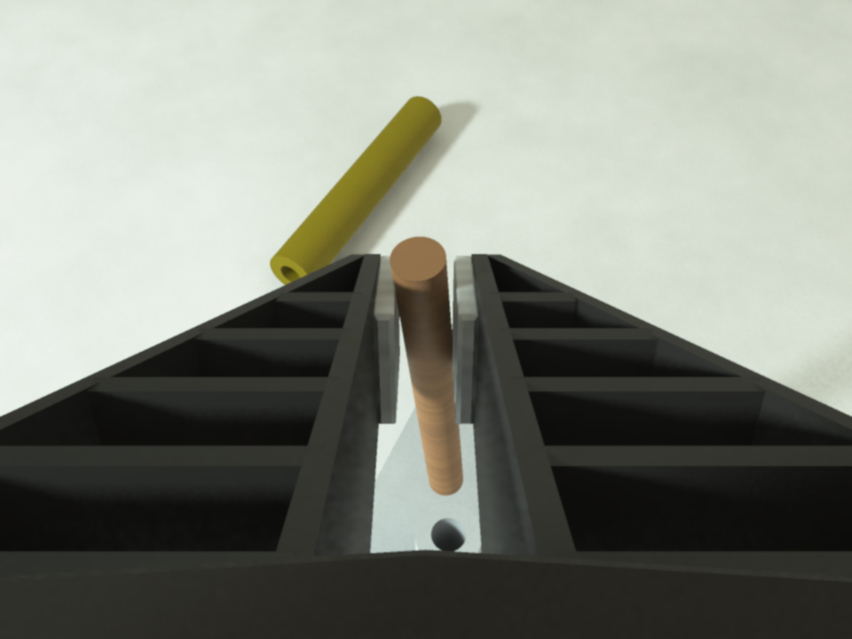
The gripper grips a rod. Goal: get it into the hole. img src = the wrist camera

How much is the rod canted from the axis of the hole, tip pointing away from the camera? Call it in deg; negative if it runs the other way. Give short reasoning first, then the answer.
If it were straight, the rod would be seen about 26° from end-on
It's seen about 22° from end-on
Its upper end leans 26 - 22 = 4° nearer to the camera, so its tip points further from the camera
Final answer: +4
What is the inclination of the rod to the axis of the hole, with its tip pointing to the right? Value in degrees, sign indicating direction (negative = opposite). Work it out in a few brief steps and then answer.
Tip at (445, 479)
50 mm back along its center line: (425, 316)
If it were straight, that would be at (454, 294)
The difference has a component of 27.7 px to the left
At about 8.43 px/mm, that's 27.7 / 8.43 = 3.3 mm
Its upper end leans asin(3.3 / 50) = 4° that way, so its tip points to the right
Final answer: +4
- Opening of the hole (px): (448, 534)
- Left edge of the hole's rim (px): (430, 533)
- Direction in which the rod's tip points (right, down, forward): [0.07, 0.56, 0.83]
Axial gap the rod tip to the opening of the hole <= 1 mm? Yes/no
No
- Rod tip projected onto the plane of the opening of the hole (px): (443, 535)
